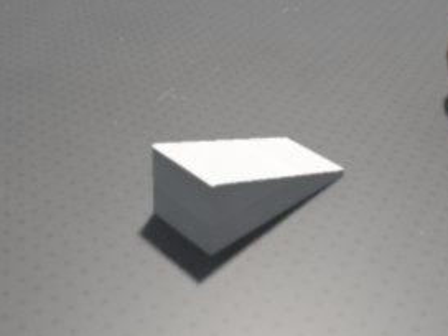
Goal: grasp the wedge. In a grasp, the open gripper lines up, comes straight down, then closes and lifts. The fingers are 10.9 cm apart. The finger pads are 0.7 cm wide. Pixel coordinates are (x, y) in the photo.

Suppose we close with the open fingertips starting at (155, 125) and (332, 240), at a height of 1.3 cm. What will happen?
It's held firmly, and lifts cleanly.
